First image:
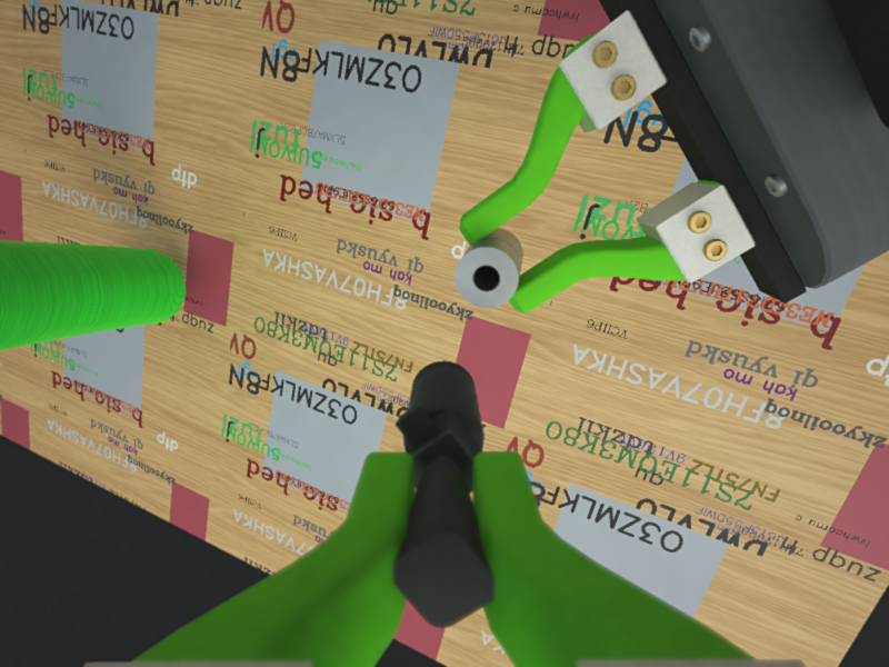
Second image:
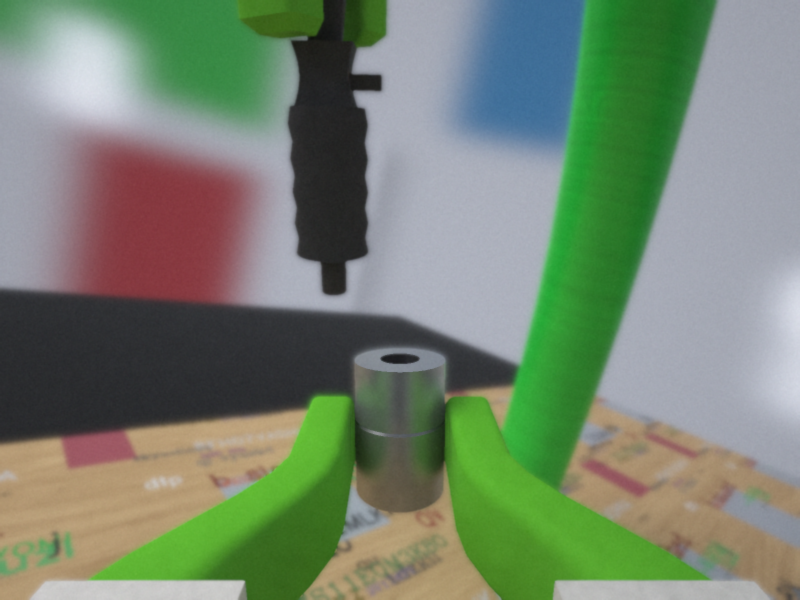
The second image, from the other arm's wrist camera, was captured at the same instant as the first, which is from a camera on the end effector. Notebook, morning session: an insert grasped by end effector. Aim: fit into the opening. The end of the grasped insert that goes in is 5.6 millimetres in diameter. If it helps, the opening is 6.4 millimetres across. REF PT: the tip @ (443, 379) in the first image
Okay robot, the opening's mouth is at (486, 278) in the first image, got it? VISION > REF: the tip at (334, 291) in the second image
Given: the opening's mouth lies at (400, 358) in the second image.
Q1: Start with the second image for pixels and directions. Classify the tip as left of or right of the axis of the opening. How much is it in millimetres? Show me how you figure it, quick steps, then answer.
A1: Tip at (334, 291), opening at (400, 358)
Gap along the axis ≈ 9.1 mm
Pushed straight in, it lands at (335, 331)
Its miss has a component of 63.3 px left
Scale that way ≈ 5.08 px/mm
Offset = 63.3 / 5.08 = 12.5 mm
So: left, 12.5 mm

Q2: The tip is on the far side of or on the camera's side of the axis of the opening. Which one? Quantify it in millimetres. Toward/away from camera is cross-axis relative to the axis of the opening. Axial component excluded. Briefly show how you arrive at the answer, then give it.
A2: The second image: tip at (334, 291), opening at (400, 358)
The first image: tip at (443, 379), opening at (486, 278)
Let g be the gap along the axis, d the offset away from the second image's camera, and s the offset to the right in the second image
s ≈ -12.5 mm
In the second image it looks 14.6 mm out along the axis: 0.96 g + 0.27 d + 0.02 s = 14.6
In the first image it looks 27.7 mm out along the axis: 0.31 g + 0.83 d - 0.46 s = 27.7
Solving: g = 9.0 mm, d = 23.1 mm
So: far side, 23.1 mm

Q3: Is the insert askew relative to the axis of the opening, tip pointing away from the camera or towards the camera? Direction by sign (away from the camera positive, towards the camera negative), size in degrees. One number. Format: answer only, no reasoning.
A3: 15
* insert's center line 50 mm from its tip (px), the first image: (443, 483)
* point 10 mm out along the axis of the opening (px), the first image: (481, 291)
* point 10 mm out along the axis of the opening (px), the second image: (400, 301)
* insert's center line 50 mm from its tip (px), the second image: (324, 26)
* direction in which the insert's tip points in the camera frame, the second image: [-0.02, 0.92, 0.39]
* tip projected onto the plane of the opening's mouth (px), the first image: (450, 363)

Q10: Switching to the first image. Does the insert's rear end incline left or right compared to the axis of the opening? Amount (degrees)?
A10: right, 7°

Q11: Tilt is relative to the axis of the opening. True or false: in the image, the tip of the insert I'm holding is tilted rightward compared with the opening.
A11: False
